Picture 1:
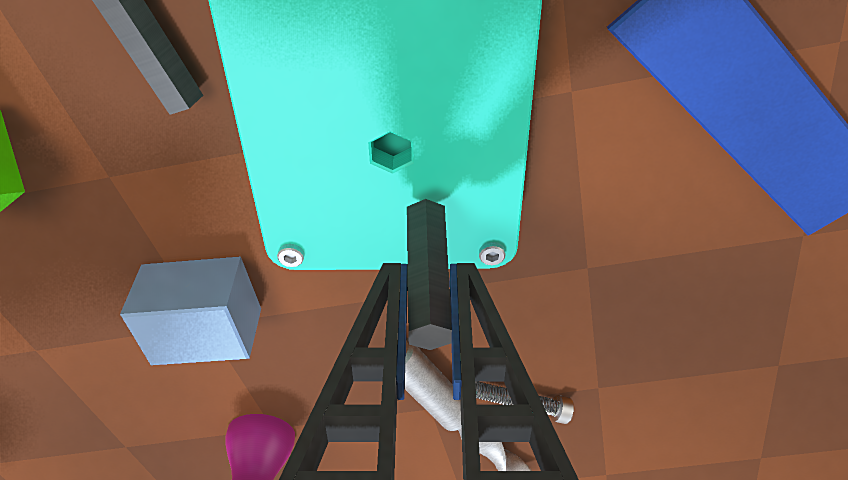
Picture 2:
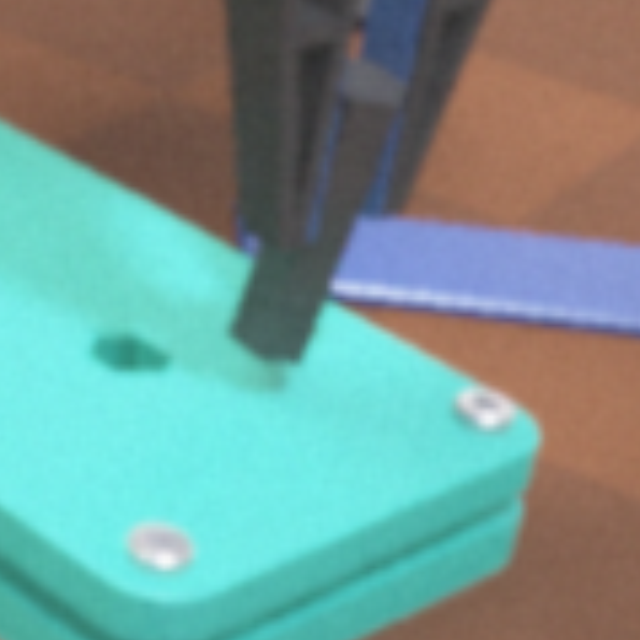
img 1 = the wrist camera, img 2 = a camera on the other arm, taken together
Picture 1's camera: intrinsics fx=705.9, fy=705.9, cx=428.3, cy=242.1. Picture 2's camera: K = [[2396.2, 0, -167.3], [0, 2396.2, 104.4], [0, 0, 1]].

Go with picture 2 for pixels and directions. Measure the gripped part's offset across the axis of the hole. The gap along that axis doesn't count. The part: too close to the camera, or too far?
Too close
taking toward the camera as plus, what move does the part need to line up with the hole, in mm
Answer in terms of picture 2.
-1.8 mm
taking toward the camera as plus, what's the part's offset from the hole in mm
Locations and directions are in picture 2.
+1.8 mm
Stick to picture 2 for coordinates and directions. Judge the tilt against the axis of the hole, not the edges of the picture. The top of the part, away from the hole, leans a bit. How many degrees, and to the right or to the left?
8° to the right
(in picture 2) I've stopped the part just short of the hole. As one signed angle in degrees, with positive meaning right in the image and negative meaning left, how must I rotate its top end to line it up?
-8°
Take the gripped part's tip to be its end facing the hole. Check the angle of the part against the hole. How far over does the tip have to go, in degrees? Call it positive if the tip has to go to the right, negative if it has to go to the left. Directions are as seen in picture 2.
+8°
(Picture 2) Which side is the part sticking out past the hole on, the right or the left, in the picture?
right
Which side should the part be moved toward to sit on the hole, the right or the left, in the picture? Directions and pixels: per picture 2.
left
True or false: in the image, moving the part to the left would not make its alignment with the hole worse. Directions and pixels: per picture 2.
True
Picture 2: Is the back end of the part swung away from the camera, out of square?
No
